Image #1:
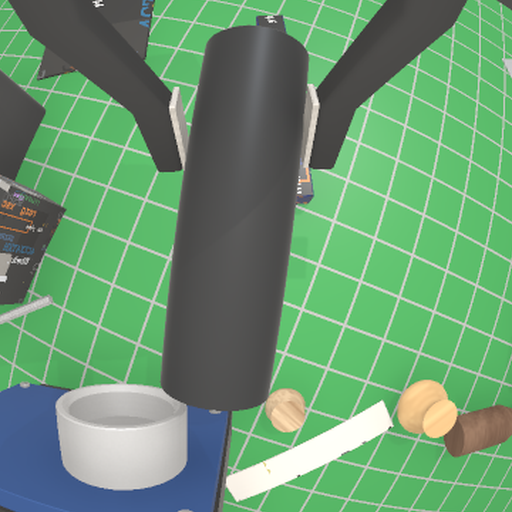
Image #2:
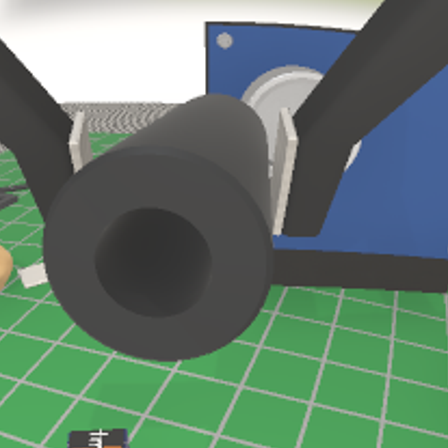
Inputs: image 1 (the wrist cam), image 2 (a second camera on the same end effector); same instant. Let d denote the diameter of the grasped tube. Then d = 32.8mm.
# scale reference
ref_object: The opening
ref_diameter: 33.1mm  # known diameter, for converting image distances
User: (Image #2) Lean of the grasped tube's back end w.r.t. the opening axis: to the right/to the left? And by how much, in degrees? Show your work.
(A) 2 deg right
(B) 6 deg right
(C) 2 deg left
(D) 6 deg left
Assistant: Tip at x=215, y=143
50 mm back along its center line: x=197, y=176
If it were straight, that would be at x=219, y=195
The difference has a component of 22.1 px to the left
At about 4.35 px/mm, that's 22.1 / 4.35 = 5.1 mm
Its back end leans asin(5.1 / 50) = 6° that way, so its tip points to the right
=> D

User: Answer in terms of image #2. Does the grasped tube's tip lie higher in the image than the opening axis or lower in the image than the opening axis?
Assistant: Lower

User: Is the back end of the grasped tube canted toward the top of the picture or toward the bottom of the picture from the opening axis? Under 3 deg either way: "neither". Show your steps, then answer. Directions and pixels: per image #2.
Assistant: Tip at x=215, y=143
50 mm back along its center line: x=197, y=176
If it were straight, that would be at x=219, y=195
The difference has a component of 17.3 px toward the top of the picture
At about 3.99 px/mm, that's 17.3 / 3.99 = 4.3 mm
Its back end leans asin(4.3 / 50) = 5° that way, so its tip points toward the bottom of the picture
=> Up
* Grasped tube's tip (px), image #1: x=214, y=386
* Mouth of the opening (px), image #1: x=120, y=402
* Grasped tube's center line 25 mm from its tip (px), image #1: x=224, y=305
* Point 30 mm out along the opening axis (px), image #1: x=119, y=306
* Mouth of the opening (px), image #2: x=302, y=131
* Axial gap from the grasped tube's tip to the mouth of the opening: 6.8 mm
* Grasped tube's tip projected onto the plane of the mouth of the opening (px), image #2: x=215, y=138
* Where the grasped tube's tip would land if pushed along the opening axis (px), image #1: x=214, y=407
